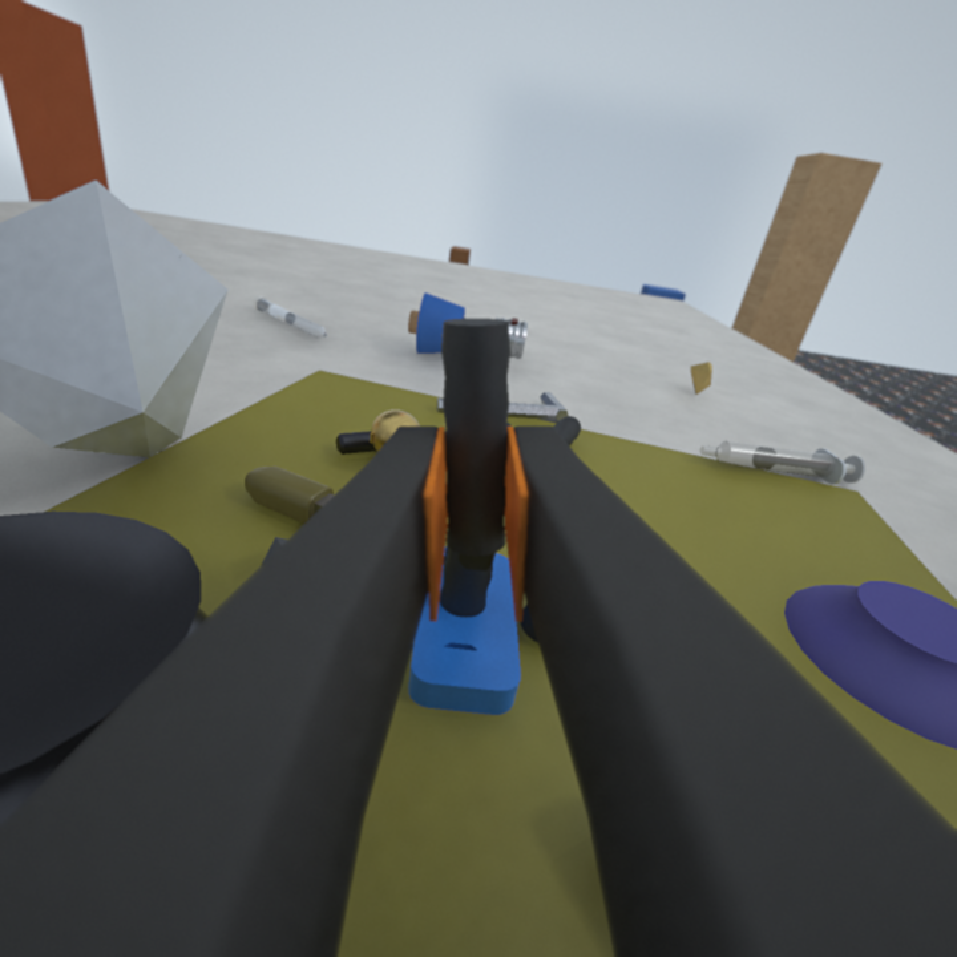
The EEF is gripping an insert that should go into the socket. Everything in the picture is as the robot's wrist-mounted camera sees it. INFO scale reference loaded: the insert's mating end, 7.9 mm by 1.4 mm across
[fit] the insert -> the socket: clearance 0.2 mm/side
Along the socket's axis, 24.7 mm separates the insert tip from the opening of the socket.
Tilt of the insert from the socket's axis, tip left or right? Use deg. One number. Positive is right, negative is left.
9
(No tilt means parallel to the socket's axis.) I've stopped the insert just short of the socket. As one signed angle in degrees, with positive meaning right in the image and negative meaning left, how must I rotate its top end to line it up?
9°
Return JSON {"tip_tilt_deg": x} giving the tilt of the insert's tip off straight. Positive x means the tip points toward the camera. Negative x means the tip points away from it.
{"tip_tilt_deg": 5}
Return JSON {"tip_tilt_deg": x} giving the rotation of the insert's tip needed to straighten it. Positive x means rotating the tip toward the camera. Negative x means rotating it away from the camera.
{"tip_tilt_deg": -5}
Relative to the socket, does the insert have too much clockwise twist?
Yes.
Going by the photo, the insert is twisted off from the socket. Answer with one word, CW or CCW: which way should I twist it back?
CCW
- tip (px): (476, 569)
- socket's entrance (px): (460, 646)
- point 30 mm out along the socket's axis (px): (478, 549)
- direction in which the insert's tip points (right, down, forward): [0.00, 0.92, 0.40]
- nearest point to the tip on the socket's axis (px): (475, 568)
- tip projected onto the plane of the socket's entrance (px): (461, 646)
